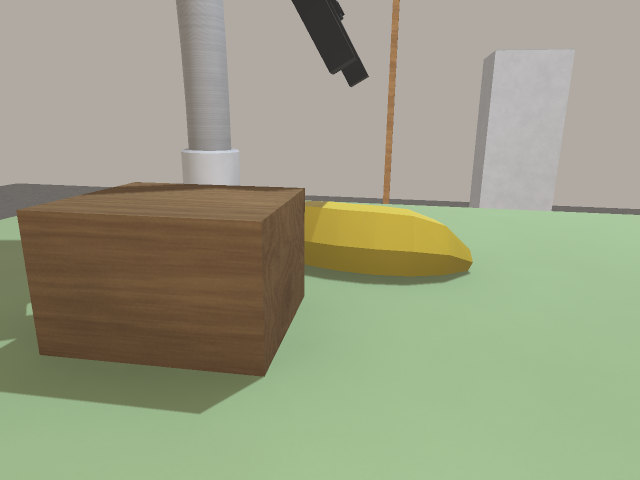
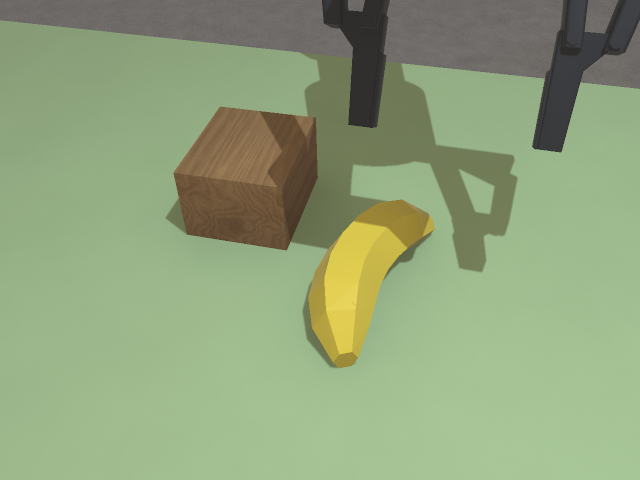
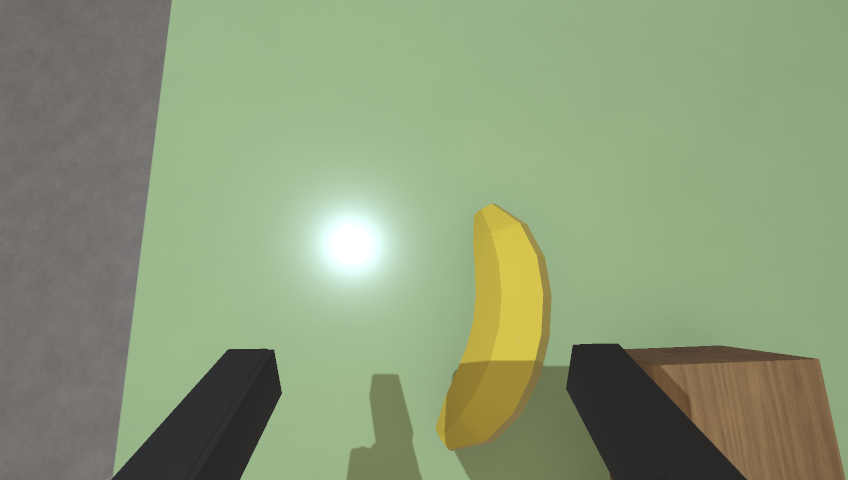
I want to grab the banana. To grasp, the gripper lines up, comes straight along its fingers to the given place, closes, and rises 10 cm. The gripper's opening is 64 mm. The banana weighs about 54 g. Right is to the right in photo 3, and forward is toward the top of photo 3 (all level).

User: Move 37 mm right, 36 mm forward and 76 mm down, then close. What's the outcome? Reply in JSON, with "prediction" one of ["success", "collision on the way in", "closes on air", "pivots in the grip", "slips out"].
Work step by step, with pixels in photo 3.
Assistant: Open fingertips: (435, 255) and (578, 253)
Their height above the table: 12 mm
Way in: clear.
The fingers overlap it by 22 mm from their tips.
Width at the pads: 30 mm
Once gripped, the pads press on it head-on.
Weight: about 54 g
Center of mass: (501, 325)
The pads can hold that.
Answer: {"prediction": "success"}

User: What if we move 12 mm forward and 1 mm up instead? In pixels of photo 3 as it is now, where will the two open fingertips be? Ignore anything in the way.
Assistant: (279, 317) and (567, 312)
